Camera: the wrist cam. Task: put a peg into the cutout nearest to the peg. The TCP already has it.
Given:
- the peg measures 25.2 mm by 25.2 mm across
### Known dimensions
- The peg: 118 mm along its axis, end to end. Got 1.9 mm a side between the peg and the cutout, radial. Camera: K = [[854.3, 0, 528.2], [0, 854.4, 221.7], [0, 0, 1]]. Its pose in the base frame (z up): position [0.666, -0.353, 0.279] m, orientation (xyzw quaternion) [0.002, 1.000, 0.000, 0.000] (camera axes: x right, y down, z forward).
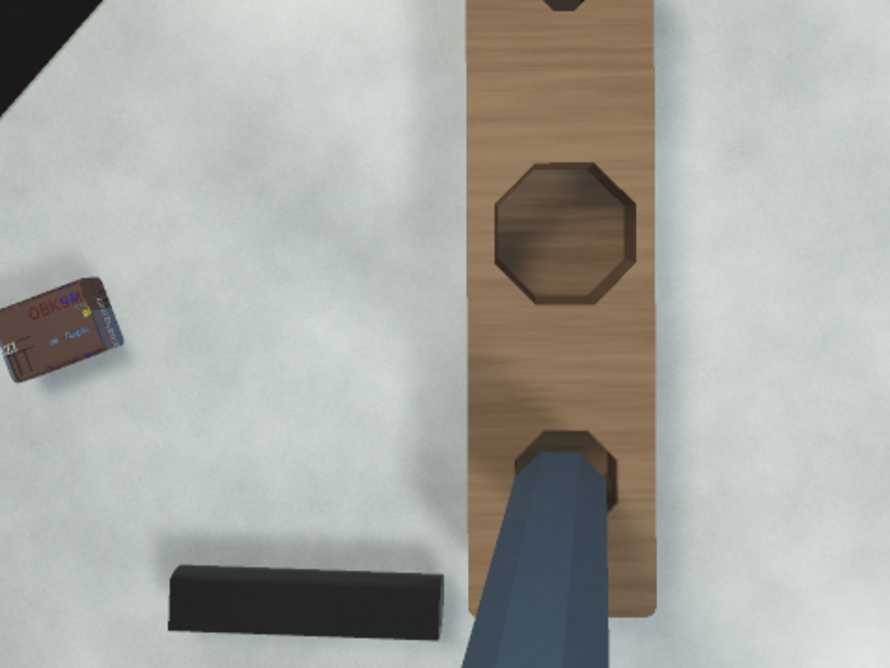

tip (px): (560, 497)
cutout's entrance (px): (566, 481)
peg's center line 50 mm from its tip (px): (549, 585)
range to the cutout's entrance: 25.5 cm
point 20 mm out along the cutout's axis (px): (569, 505)
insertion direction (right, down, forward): [0.00, 0.00, 1.00]
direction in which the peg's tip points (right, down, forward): [0.09, -0.06, 0.99]
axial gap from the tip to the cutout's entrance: 9.1 mm
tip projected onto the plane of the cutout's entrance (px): (559, 486)
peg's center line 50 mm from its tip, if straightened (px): (569, 571)
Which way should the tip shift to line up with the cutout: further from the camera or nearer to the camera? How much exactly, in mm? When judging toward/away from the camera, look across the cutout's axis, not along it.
nearer, 1.1 mm
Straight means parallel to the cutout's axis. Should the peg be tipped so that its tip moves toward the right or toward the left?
Its tip should move toward the left.
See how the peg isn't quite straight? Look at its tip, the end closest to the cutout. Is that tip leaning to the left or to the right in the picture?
Right
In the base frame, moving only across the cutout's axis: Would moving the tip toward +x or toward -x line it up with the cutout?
-x
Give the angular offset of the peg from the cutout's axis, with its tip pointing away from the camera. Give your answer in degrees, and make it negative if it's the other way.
-3
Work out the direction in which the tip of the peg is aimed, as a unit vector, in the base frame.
[-0.09, -0.06, -0.99]
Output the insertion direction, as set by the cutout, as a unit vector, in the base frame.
[0.00, 0.00, -1.00]
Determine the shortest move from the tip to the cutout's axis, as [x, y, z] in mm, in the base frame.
[-2.0, -1.4, 0.0]
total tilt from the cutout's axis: 6°
